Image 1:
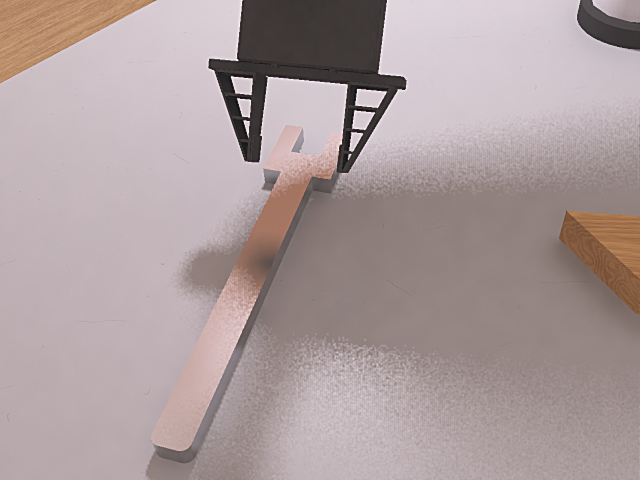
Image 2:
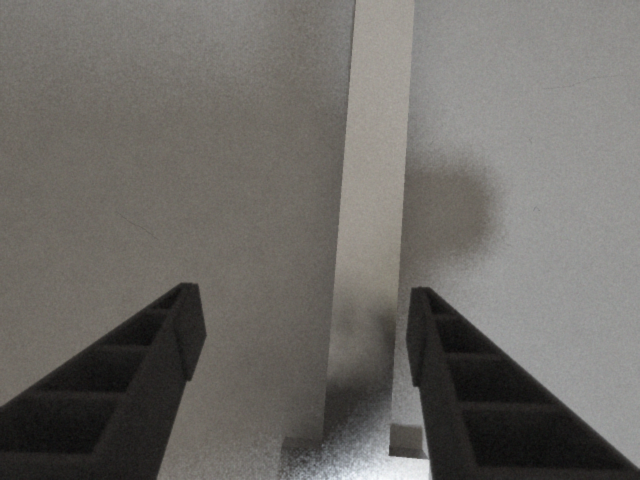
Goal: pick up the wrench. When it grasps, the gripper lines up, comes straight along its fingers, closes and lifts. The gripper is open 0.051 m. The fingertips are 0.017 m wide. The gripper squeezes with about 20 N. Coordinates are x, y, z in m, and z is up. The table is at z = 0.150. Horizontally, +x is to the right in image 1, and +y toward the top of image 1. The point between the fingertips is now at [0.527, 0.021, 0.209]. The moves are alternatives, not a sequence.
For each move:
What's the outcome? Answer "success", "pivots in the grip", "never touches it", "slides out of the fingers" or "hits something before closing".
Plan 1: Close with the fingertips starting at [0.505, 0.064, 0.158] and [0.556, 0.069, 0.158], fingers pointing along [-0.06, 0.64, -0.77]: hits something before closing
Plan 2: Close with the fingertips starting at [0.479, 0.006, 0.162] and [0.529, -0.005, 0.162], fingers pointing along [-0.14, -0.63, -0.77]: success
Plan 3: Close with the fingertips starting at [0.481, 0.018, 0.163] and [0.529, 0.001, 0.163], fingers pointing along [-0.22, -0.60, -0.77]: success
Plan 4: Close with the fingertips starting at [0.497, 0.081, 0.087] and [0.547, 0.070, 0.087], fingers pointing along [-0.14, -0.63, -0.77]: hits something before closing
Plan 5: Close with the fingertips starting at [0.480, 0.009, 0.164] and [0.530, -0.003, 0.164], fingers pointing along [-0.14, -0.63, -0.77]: success
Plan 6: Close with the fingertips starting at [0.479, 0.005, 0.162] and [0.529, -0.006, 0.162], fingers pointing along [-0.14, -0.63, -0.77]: success
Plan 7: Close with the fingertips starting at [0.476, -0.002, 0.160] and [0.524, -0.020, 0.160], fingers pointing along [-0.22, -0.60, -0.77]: success
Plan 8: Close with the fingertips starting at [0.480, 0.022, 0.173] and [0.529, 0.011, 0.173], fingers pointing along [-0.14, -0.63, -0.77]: never touches it
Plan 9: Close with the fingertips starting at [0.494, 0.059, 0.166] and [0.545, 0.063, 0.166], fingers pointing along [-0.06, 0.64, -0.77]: slides out of the fingers
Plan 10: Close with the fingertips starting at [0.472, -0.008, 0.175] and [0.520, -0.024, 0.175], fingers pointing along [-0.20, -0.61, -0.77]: never touches it
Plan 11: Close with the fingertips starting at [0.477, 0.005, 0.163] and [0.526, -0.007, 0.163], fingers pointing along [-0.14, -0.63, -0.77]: success
